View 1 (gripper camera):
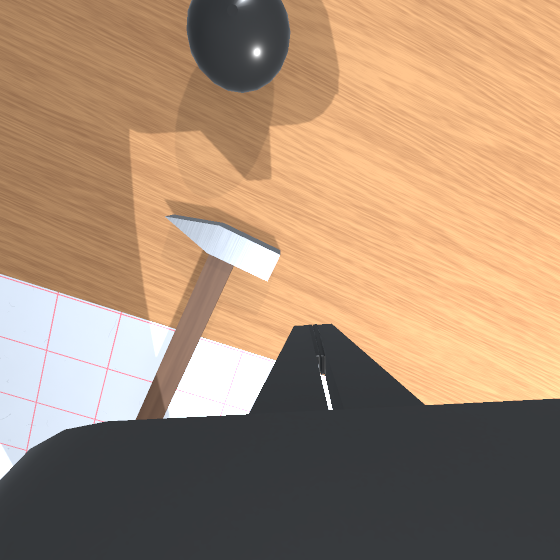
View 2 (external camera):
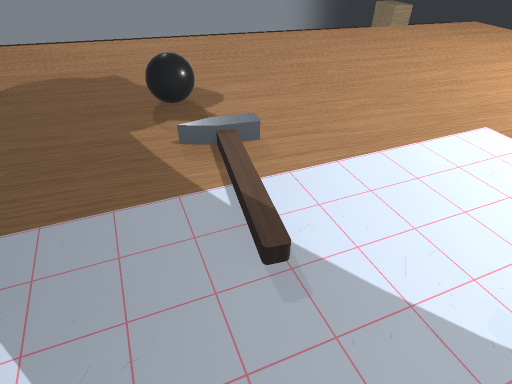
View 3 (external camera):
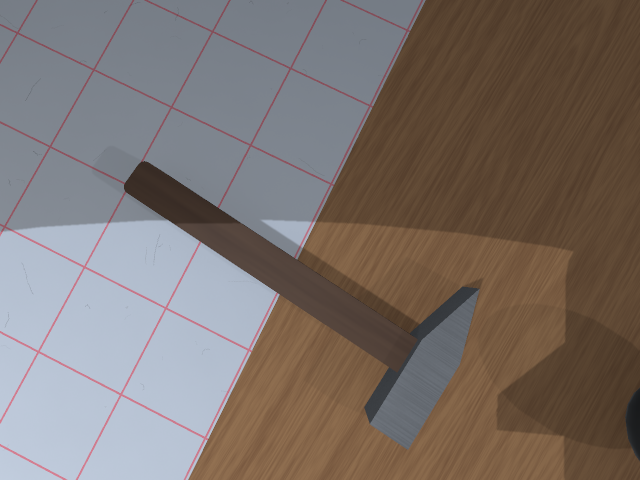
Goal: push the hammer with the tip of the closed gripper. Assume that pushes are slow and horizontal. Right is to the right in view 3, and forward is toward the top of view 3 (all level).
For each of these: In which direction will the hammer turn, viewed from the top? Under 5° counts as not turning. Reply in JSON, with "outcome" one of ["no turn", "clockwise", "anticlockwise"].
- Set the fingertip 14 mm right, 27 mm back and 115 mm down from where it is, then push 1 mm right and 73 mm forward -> {"outcome": "no turn"}
